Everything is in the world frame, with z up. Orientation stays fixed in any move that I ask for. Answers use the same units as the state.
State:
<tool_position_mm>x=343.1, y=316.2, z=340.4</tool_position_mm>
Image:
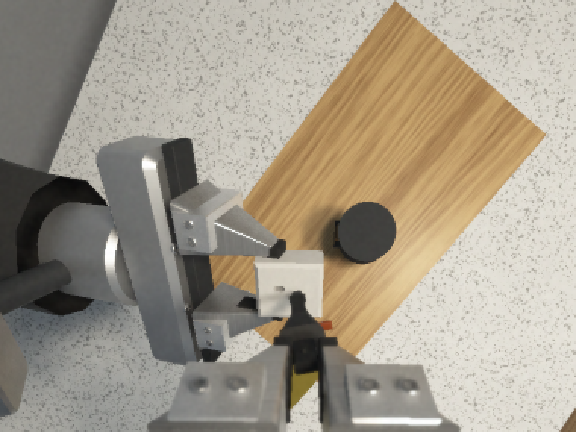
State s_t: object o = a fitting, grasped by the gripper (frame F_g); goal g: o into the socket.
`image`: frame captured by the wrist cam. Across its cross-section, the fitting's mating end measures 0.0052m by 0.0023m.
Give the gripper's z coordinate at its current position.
340.4
